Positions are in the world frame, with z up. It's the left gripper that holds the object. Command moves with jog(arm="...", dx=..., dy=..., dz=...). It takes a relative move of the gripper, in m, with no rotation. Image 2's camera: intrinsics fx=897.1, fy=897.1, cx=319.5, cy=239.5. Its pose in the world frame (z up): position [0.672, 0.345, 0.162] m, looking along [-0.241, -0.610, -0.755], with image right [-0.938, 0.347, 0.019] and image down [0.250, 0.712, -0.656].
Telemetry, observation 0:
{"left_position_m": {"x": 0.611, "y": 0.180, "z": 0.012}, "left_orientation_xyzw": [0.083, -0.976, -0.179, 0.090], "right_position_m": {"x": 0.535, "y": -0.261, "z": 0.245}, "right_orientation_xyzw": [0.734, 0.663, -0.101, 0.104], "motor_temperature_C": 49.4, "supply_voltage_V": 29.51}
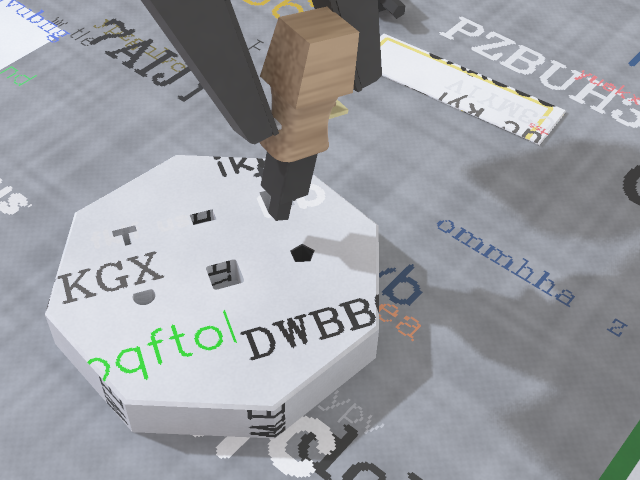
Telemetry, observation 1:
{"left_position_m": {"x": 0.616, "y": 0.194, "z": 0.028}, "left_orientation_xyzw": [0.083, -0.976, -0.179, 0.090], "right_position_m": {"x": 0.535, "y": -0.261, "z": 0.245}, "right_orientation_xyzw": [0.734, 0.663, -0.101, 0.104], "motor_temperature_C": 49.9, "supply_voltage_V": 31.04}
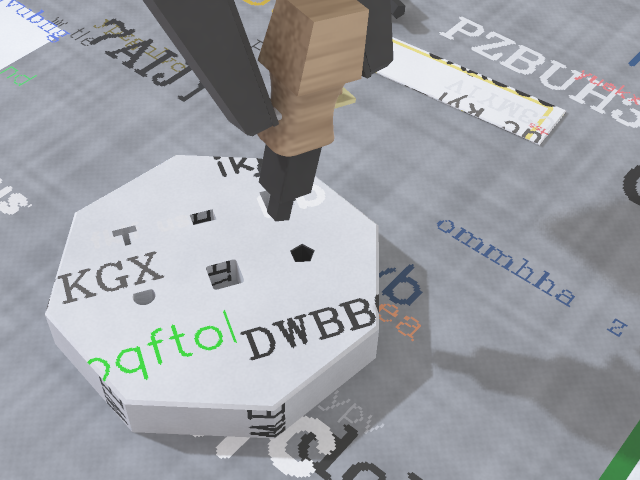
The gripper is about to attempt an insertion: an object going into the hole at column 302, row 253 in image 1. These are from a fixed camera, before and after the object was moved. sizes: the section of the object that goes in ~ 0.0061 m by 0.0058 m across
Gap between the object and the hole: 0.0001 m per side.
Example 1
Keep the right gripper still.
jog(arm="right", dx=0.000, dy=0.000, dz=0.000)
